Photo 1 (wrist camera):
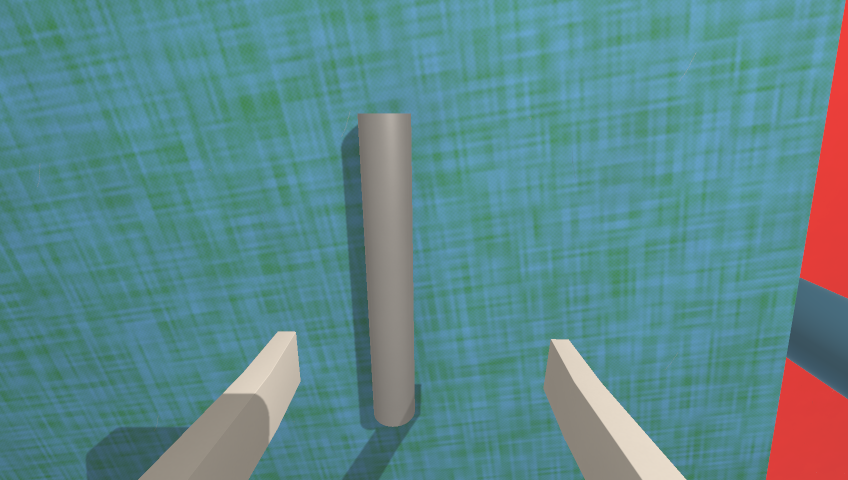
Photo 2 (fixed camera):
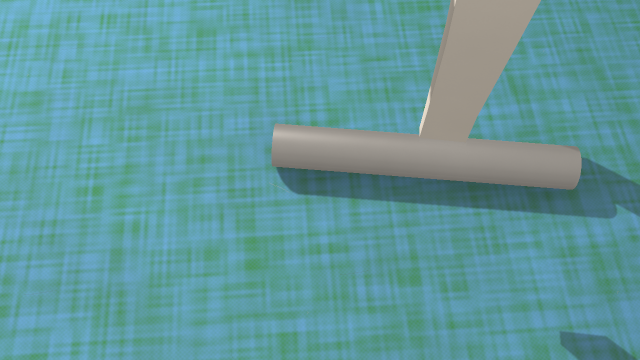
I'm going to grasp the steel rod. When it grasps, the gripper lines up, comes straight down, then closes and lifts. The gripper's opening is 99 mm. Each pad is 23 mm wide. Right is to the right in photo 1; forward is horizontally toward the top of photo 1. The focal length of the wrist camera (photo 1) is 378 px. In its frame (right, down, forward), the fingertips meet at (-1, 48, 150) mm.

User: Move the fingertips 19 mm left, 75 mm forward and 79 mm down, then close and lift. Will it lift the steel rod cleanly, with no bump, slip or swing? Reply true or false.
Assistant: false

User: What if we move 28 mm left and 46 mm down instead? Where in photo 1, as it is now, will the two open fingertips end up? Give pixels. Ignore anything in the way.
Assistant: (273, 302) and (464, 307)

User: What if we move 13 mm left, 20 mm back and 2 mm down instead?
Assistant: (274, 394) and (510, 401)

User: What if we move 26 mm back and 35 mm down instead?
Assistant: (325, 358) and (521, 364)

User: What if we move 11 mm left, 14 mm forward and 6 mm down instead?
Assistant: (272, 317) and (518, 324)

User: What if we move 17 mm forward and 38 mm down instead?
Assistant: (320, 278) and (527, 284)

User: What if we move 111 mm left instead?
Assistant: (23, 355) and (268, 362)

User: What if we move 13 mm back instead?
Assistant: (301, 385) and (543, 392)

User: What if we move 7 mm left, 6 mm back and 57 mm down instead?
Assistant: (320, 302) and (501, 308)
